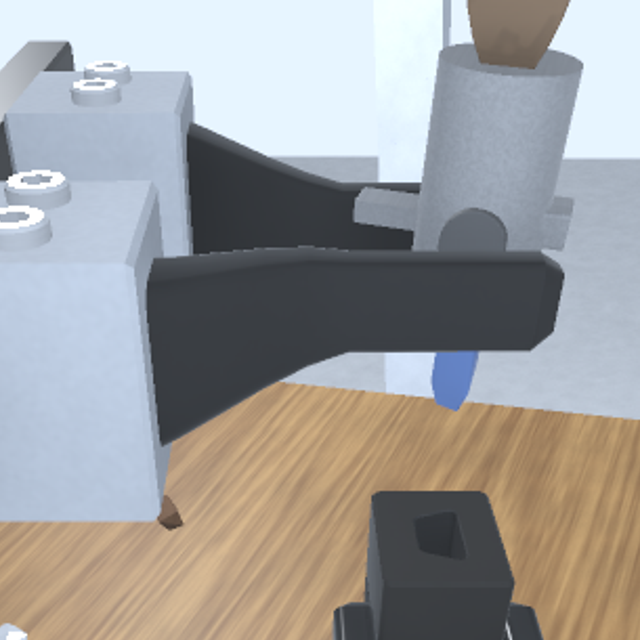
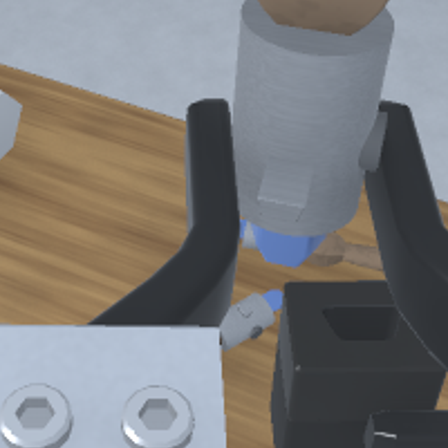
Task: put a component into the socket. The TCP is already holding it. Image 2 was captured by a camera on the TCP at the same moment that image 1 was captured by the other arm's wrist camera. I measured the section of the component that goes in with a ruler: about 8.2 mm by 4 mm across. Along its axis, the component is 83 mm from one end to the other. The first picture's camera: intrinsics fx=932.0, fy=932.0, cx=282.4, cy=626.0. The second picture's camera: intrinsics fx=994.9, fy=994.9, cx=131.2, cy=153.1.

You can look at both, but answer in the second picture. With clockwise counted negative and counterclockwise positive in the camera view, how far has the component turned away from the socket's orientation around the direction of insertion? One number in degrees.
-16°

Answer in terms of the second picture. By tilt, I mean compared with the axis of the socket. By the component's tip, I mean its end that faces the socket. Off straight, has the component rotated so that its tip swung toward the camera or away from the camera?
Toward the camera

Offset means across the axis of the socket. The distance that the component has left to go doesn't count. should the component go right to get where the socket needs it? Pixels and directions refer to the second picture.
yes

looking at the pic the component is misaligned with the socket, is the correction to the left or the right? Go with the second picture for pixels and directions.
to the right
